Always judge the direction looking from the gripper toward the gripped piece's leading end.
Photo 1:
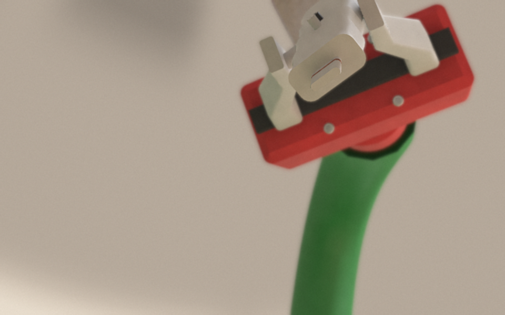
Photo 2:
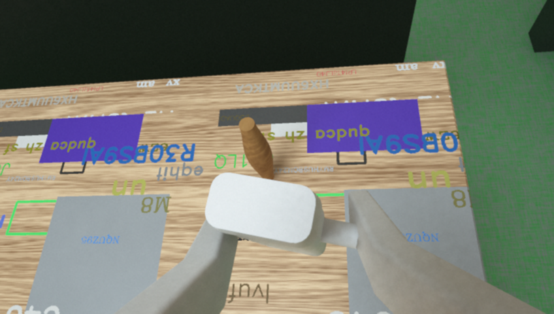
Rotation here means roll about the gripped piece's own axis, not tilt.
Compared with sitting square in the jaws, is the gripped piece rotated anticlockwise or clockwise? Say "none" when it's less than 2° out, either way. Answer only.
clockwise
